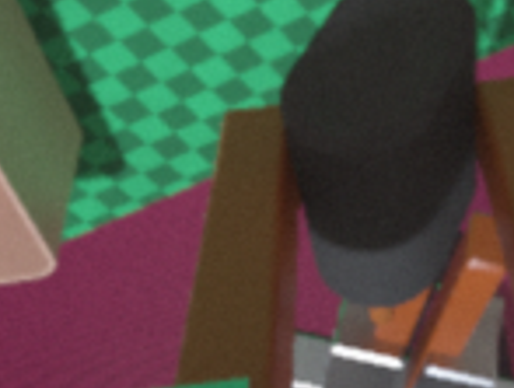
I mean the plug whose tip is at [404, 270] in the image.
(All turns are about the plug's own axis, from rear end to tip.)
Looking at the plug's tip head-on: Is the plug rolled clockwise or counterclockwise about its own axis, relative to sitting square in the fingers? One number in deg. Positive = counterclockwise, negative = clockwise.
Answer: 30
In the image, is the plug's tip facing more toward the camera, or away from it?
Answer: Away
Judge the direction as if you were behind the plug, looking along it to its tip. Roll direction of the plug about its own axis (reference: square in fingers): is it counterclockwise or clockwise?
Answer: Clockwise
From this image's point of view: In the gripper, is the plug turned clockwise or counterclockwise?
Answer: Clockwise
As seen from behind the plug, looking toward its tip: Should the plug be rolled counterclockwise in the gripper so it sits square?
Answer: Yes
